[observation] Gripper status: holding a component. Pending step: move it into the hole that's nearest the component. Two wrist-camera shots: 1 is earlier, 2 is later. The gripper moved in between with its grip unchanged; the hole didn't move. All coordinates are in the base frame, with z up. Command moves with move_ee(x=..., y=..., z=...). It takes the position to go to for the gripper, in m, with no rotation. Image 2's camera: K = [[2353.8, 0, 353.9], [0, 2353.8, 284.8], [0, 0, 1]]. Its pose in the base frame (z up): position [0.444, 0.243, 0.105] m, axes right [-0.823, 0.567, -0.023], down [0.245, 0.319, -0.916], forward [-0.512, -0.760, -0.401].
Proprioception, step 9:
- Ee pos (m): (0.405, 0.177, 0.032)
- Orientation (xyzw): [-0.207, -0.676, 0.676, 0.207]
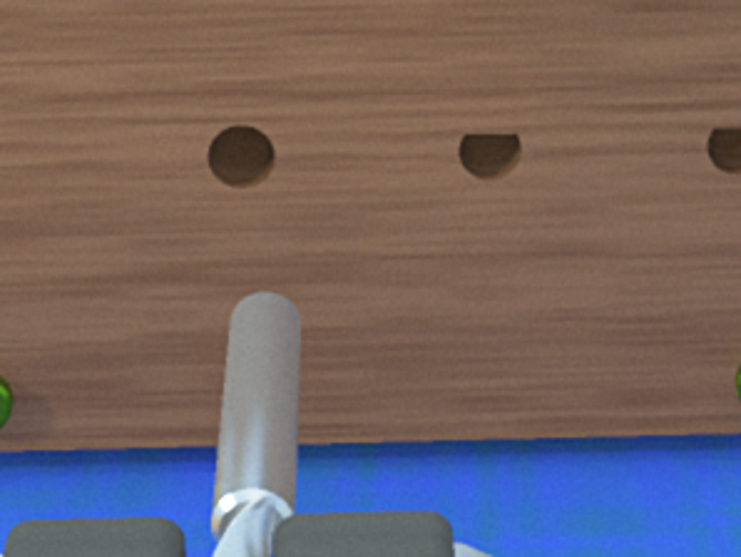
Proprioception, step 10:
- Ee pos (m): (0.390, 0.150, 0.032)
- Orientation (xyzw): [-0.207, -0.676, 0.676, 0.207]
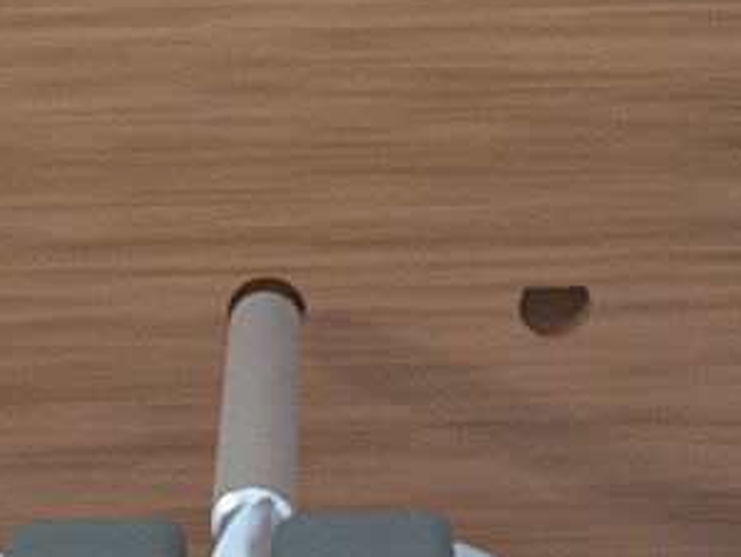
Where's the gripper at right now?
(0.390, 0.150, 0.032)

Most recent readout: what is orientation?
[-0.207, -0.676, 0.676, 0.207]

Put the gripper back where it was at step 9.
move_ee(x=0.405, y=0.177, z=0.032)
